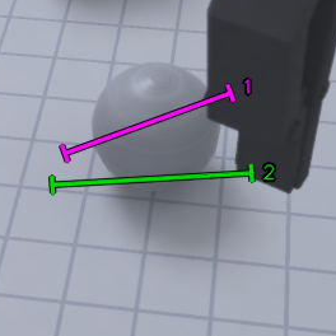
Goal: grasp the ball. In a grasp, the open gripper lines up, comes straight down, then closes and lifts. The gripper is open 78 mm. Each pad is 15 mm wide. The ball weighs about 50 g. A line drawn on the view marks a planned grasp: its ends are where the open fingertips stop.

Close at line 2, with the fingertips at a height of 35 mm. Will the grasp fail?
Yes.
